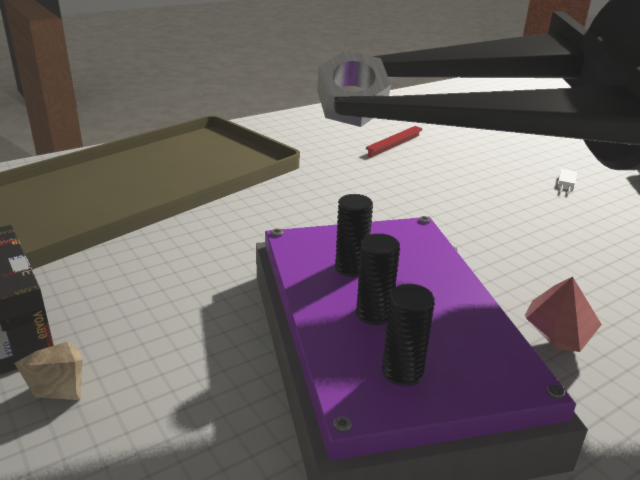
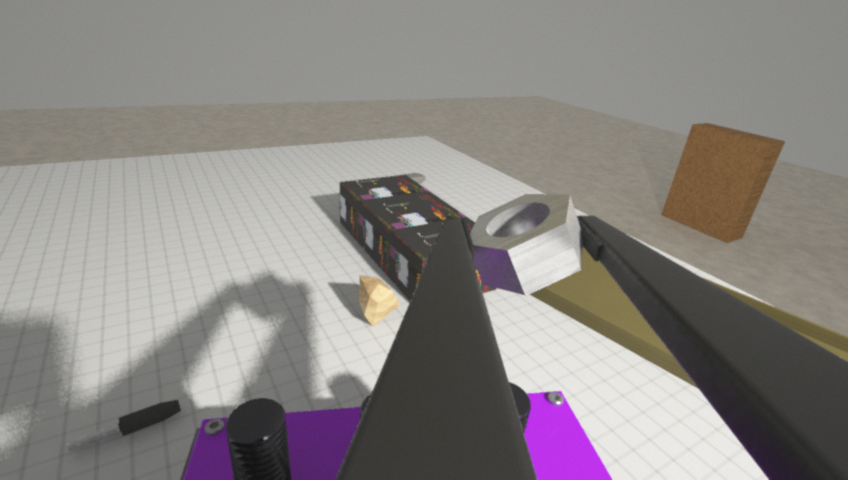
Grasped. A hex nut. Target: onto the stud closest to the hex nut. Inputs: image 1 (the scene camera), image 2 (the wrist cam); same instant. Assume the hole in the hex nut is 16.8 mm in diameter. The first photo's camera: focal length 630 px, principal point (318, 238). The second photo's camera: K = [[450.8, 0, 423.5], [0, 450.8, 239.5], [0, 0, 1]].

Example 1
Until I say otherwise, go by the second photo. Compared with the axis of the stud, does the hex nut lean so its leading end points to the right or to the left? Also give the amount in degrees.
27 deg right
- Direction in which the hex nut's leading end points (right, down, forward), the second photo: [0.40, 0.83, 0.39]
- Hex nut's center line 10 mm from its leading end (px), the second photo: (521, 231)
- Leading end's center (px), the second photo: (533, 262)
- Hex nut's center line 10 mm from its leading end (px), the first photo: (353, 82)
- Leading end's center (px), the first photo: (351, 100)
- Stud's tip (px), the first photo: (355, 201)
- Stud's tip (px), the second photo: (505, 397)
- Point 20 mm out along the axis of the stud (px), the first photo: (358, 159)
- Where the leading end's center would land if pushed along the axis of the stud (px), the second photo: (506, 387)
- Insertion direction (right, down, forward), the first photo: [-0.03, 0.86, 0.51]
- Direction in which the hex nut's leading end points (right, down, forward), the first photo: [-0.02, 0.52, 0.85]
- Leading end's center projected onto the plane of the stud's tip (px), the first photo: (345, 199)
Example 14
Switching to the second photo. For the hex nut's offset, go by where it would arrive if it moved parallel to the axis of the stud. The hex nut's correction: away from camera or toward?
Toward the camera.
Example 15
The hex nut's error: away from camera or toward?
Away from the camera.
